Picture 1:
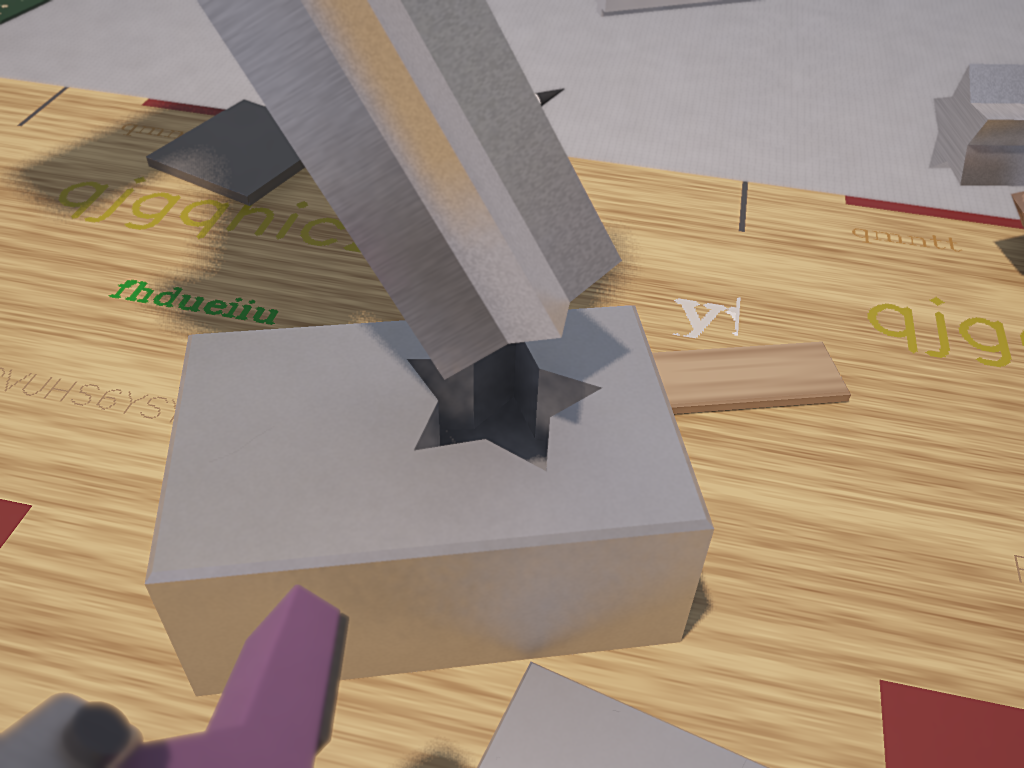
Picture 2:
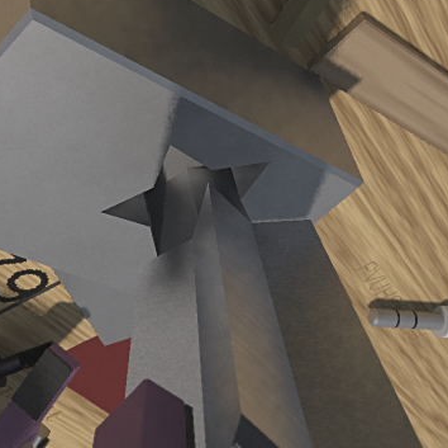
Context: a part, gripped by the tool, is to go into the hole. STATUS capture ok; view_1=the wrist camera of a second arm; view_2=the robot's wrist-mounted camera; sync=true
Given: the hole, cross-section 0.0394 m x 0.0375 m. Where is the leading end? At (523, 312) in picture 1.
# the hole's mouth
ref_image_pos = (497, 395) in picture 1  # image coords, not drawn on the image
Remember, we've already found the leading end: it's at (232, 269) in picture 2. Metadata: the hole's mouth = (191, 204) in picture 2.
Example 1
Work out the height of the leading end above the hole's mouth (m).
0.0184
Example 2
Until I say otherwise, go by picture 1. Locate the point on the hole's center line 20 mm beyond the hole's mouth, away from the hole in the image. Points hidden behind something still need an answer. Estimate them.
(498, 316)
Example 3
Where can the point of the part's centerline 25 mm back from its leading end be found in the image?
(453, 193)
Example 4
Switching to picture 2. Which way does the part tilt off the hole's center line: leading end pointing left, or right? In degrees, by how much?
2 degrees right
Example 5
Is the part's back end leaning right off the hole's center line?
No
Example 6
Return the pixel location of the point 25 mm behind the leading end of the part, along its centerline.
(240, 316)
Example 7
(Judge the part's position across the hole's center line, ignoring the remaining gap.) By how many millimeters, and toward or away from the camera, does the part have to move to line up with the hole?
2.0 mm toward the camera.
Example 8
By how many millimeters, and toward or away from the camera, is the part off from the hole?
2.0 mm away from the camera.
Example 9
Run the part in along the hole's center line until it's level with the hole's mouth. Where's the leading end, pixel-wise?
(215, 204)
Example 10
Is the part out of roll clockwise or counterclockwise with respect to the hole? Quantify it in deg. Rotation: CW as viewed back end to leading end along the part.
1 degree clockwise
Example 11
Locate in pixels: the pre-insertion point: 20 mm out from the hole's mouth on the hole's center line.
(208, 276)
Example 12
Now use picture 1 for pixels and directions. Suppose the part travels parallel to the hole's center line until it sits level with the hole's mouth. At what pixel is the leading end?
(520, 384)
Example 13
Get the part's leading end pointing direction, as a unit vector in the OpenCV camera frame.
[0.48, 0.78, 0.40]
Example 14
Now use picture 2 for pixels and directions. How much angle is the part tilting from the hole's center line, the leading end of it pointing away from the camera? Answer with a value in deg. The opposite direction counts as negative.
35
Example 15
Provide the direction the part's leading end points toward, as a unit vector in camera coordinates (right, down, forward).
[-0.05, -0.15, 0.99]
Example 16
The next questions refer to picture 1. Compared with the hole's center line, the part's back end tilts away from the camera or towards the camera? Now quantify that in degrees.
17 degrees away
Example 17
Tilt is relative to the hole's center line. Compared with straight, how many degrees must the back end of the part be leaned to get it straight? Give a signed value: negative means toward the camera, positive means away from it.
-17°
